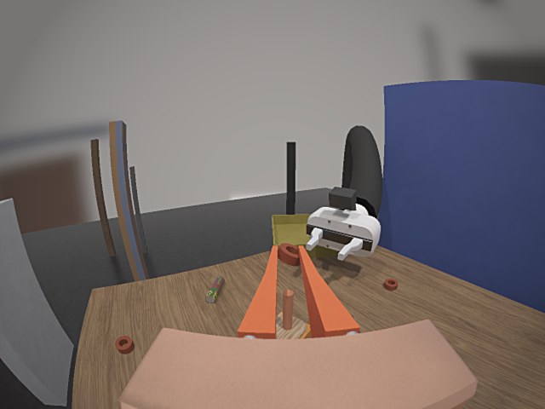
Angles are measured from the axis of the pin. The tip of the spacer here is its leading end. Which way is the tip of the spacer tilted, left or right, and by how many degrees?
Left, 22 degrees
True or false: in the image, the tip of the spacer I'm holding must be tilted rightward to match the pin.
True
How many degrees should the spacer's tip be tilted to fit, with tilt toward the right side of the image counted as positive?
22°
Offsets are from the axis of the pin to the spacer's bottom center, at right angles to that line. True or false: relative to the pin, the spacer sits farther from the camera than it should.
False
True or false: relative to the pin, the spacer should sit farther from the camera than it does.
True
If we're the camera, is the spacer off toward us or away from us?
toward us
